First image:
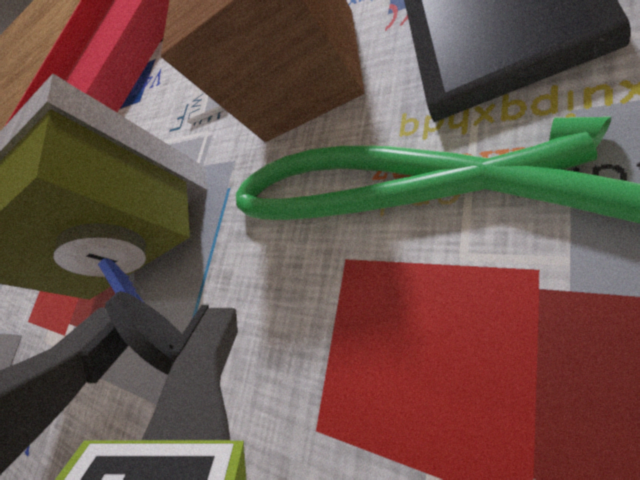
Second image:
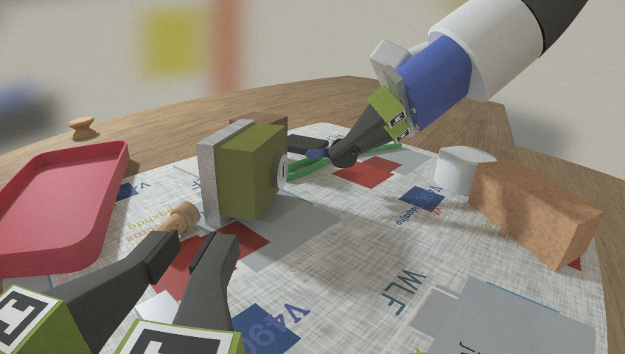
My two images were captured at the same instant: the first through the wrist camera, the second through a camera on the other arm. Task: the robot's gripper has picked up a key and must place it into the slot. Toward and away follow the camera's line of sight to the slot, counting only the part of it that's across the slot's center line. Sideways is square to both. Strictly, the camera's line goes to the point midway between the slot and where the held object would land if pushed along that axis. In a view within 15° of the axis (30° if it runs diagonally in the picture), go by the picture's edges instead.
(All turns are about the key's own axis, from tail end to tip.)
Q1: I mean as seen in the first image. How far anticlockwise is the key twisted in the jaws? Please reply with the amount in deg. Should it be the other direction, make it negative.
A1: 24

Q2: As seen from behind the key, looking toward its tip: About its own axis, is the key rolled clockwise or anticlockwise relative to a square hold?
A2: anticlockwise

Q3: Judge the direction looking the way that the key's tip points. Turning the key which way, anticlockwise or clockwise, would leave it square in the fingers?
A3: clockwise
